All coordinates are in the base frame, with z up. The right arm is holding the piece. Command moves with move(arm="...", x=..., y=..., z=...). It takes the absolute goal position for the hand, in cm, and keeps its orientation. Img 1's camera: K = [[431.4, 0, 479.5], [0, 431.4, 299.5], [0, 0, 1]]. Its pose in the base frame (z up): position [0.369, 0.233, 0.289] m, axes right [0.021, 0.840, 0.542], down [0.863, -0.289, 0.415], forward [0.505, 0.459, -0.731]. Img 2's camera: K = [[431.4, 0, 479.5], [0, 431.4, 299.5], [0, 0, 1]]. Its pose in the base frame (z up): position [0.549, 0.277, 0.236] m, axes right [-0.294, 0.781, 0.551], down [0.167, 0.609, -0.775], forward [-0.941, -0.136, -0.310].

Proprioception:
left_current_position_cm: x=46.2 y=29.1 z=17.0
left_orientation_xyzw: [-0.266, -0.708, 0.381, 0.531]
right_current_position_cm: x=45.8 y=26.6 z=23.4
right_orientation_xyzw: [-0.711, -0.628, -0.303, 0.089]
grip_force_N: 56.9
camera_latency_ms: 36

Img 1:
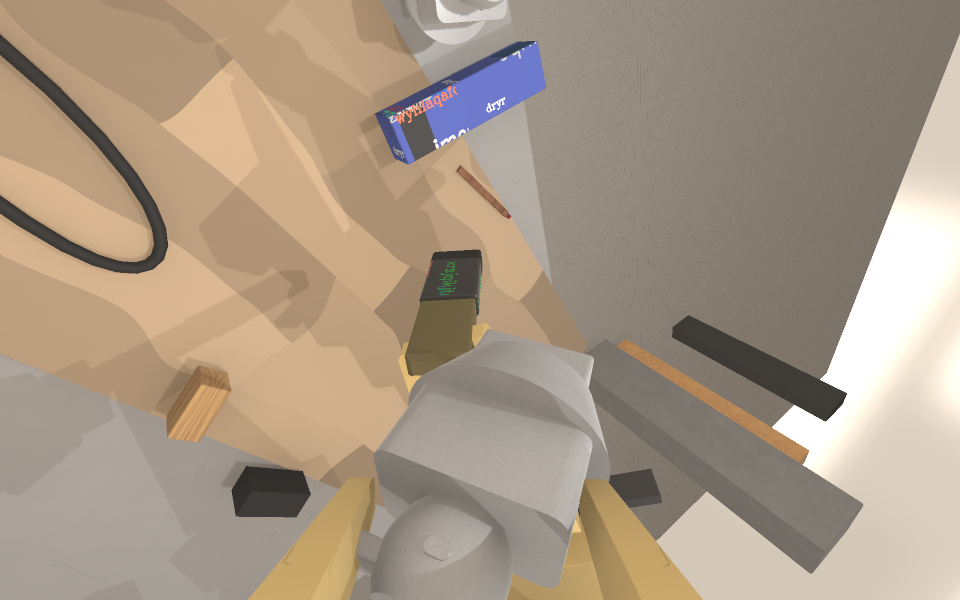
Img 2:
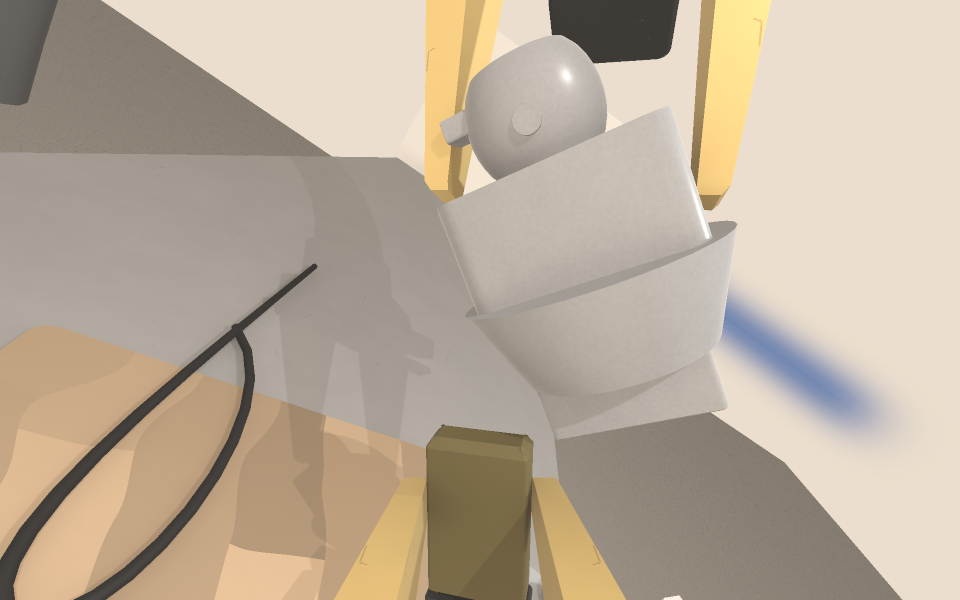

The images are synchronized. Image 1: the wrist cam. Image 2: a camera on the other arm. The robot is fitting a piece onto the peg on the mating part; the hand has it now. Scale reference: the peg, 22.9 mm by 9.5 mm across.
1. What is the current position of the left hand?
x=46.2 y=29.1 z=17.0

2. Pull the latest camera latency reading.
36 ms

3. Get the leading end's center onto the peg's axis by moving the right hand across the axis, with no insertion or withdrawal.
move(arm="right", x=46.6, y=23.9, z=21.6)
